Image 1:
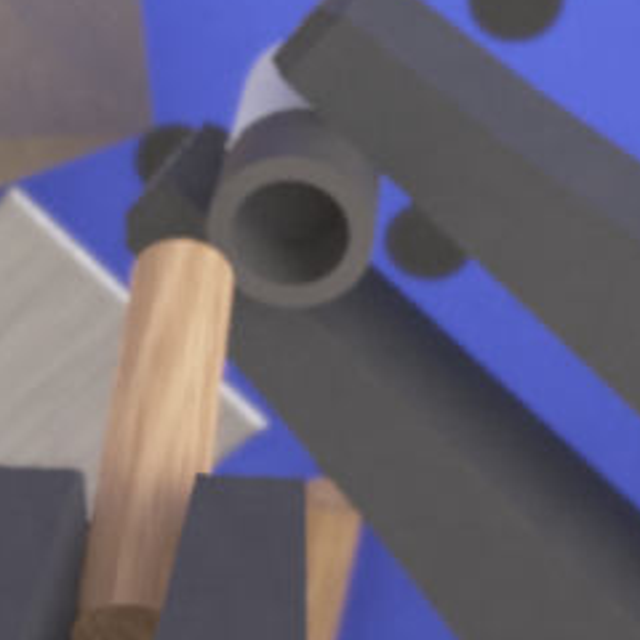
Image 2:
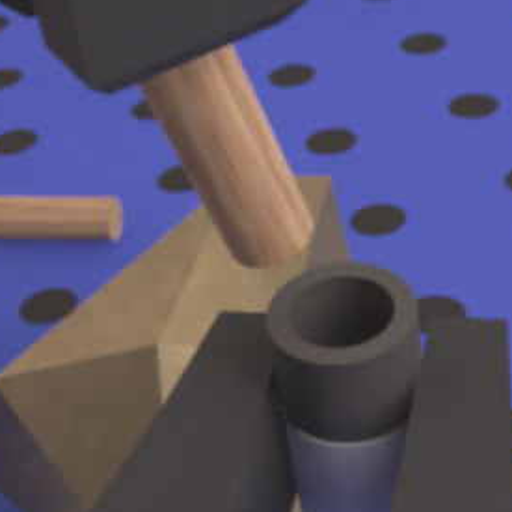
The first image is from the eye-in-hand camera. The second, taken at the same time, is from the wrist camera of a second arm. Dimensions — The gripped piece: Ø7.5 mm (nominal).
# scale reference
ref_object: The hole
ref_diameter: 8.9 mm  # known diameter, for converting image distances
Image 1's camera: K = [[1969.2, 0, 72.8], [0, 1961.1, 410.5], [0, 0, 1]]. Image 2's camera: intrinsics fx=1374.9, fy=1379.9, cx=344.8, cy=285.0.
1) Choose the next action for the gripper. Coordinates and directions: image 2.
Swing the gripped piece's back end 12° right and 8° to the far side, pivoting on its leading end. Shift the gripped piece 5 mm right and 6 mm to the near side. Then guide it straight in.
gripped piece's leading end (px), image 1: (182, 277)
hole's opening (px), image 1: (290, 233)
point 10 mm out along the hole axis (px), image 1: (277, 296)
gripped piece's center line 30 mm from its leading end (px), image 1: (137, 591)
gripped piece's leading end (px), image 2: (270, 233)
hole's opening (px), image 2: (341, 311)
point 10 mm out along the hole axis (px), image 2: (328, 216)
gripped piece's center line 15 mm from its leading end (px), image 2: (206, 107)
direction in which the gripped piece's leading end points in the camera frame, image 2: [0.28, 0.61, 0.74]
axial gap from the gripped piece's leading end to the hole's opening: 4 mm
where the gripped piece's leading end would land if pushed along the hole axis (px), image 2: (277, 273)
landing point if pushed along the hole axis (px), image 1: (190, 250)
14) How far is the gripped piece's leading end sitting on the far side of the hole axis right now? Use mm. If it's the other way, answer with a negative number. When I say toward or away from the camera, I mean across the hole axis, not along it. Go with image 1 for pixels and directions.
3
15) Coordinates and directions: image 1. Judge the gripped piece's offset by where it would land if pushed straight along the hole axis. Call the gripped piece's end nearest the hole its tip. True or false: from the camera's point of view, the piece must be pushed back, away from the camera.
False
